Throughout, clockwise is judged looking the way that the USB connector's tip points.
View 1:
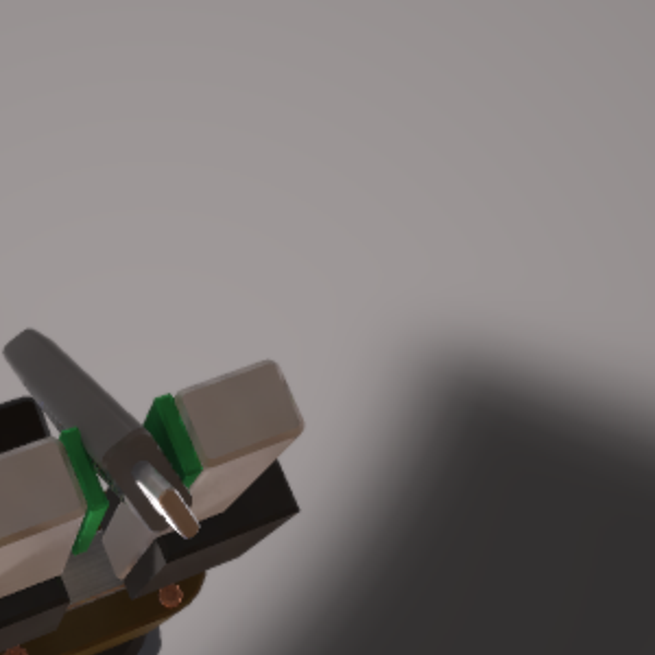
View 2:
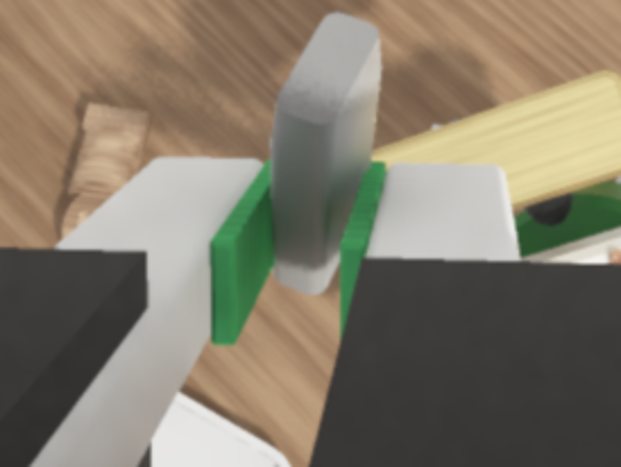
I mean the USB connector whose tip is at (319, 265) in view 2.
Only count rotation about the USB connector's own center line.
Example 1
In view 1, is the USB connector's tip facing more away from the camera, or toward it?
Toward

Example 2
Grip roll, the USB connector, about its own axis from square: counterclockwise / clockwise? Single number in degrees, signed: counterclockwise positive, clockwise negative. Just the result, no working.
-19
